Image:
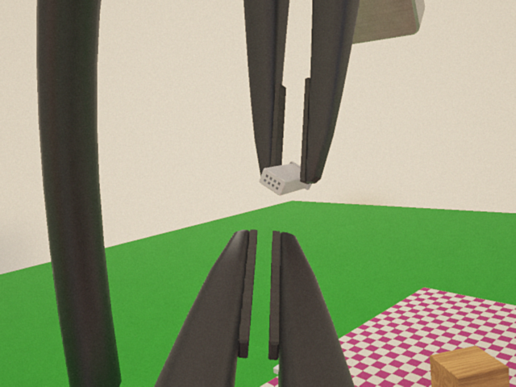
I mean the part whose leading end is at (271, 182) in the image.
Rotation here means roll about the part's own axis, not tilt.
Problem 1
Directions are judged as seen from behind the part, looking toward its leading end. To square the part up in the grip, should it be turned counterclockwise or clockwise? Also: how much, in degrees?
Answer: Clockwise, 32°
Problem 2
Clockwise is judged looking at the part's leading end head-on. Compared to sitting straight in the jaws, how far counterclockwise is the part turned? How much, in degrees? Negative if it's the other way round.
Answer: -32
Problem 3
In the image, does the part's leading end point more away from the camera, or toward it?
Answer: Toward
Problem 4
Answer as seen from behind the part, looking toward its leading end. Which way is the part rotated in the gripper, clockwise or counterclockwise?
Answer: Counterclockwise
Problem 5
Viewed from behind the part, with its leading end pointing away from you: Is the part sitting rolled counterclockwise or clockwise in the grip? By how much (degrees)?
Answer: Counterclockwise, 32°
